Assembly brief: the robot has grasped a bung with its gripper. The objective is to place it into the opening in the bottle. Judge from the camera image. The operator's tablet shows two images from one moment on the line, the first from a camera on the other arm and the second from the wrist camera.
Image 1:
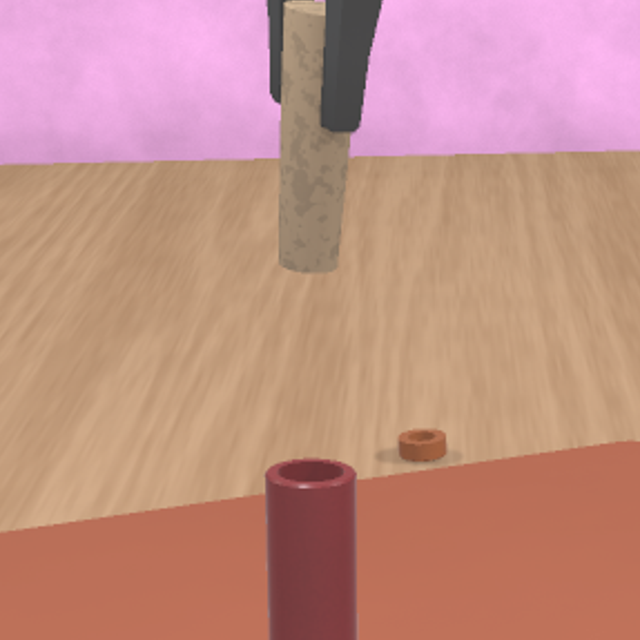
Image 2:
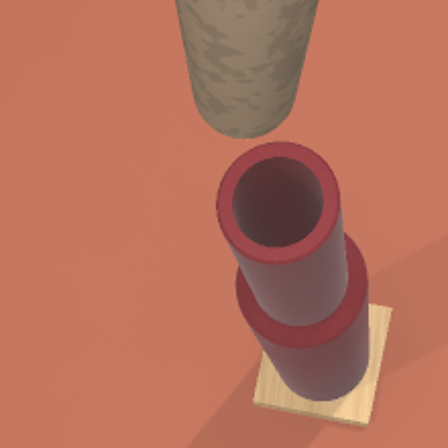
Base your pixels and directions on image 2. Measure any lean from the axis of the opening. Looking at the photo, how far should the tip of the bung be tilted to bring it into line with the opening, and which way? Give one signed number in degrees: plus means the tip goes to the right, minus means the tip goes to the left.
7°
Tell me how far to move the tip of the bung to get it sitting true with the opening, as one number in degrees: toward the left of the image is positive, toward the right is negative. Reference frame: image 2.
-7°
